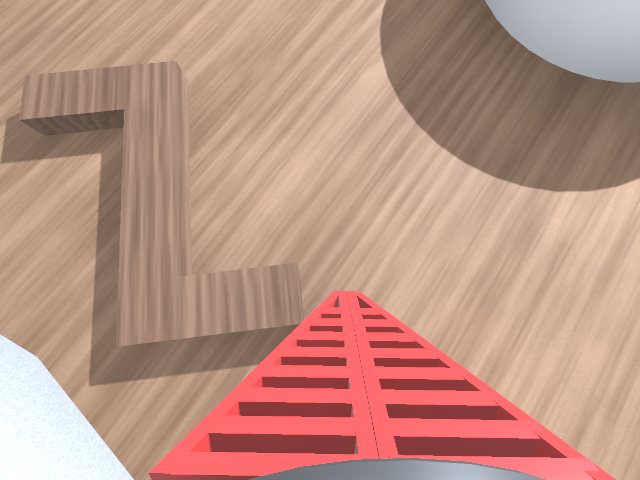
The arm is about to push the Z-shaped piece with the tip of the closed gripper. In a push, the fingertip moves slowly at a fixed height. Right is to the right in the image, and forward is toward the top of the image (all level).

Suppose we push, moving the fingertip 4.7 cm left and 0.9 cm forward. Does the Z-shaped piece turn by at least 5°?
Yes.

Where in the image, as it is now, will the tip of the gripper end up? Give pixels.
(224, 279)

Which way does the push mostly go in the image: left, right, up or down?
left
